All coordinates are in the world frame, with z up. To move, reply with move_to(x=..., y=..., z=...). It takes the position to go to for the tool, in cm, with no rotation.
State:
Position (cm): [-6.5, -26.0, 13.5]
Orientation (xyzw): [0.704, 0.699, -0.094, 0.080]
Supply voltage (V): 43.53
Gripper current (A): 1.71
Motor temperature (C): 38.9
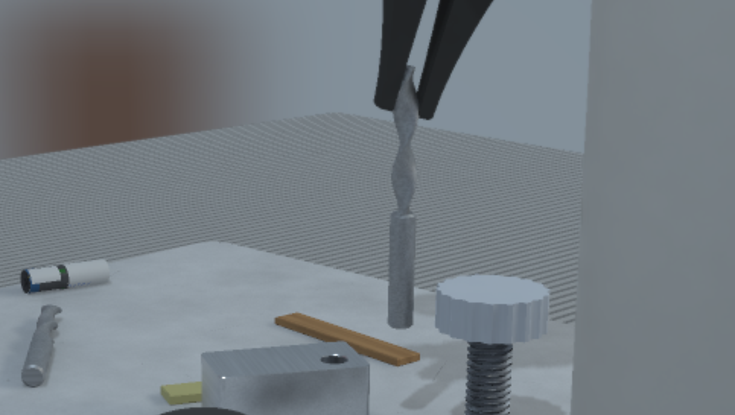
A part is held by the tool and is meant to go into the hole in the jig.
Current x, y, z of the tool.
[-6.5, -26.0, 13.5]
